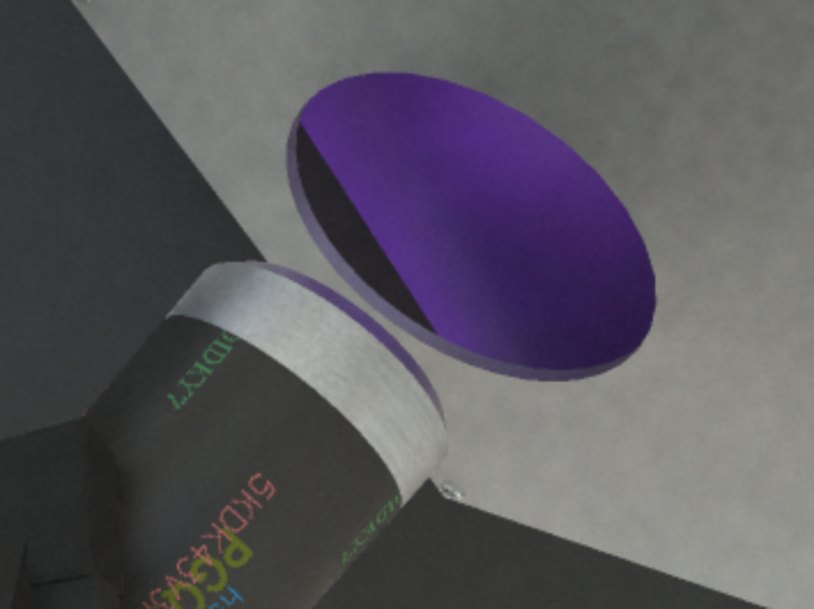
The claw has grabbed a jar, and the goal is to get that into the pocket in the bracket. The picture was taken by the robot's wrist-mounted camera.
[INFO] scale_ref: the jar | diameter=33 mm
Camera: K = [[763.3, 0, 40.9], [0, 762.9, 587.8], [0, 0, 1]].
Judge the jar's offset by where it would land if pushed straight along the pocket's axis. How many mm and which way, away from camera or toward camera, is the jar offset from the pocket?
2.4 mm away from the camera.

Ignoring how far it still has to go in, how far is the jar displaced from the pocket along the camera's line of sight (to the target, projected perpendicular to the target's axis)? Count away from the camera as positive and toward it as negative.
+2.4 mm

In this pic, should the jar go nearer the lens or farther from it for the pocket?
Nearer

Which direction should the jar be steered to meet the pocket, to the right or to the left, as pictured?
It should be steered to the right.

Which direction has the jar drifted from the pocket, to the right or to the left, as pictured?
It has drifted to the left.
